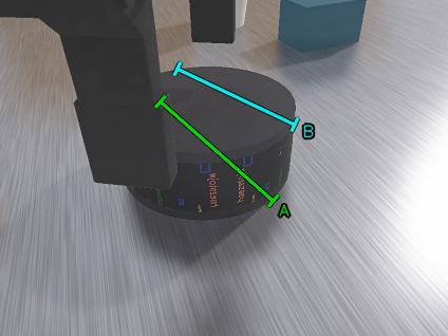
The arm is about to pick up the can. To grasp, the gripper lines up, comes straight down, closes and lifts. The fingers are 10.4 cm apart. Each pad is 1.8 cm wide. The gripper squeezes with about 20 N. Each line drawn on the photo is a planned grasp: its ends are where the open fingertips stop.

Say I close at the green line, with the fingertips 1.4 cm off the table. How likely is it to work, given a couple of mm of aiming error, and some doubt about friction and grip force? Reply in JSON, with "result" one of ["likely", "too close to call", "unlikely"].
{"result": "likely"}
